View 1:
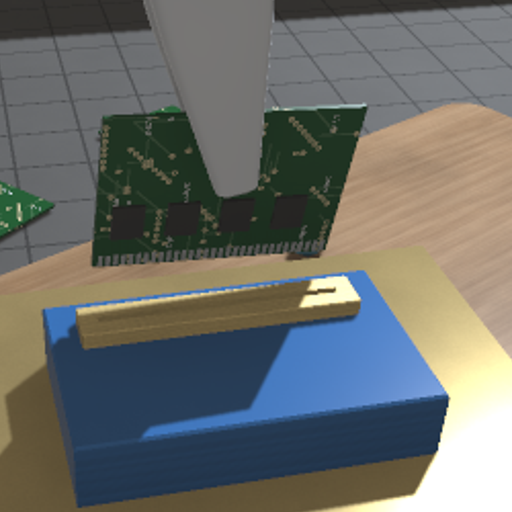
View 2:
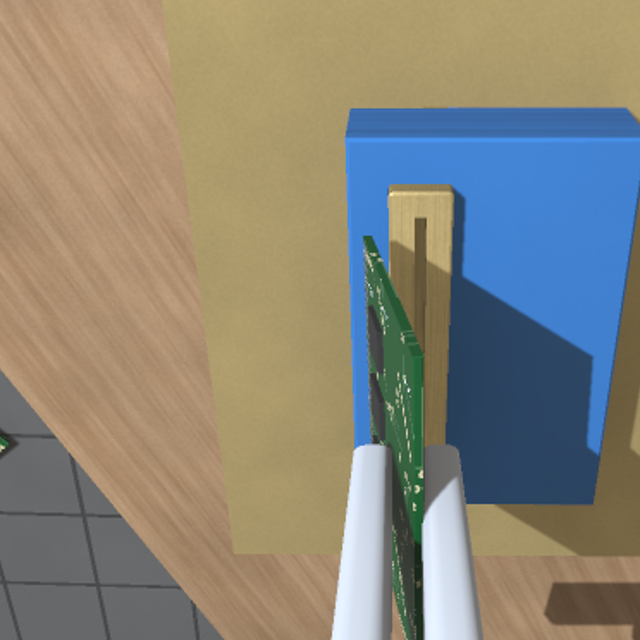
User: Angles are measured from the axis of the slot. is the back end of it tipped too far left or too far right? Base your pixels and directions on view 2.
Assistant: right
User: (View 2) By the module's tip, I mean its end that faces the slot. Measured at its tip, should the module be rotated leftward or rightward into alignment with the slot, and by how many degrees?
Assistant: Rightward, 11°
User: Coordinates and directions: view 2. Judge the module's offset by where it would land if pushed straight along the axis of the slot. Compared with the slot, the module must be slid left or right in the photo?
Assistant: Right
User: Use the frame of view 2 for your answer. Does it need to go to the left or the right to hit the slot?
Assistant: right
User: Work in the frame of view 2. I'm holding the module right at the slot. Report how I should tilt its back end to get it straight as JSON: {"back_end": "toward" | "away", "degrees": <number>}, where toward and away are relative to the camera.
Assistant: {"back_end": "away", "degrees": 4}
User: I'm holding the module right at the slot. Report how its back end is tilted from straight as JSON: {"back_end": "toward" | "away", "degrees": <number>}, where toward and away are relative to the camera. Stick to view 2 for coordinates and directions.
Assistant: {"back_end": "toward", "degrees": 4}
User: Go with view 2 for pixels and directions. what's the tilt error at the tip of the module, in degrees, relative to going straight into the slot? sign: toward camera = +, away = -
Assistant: -4°
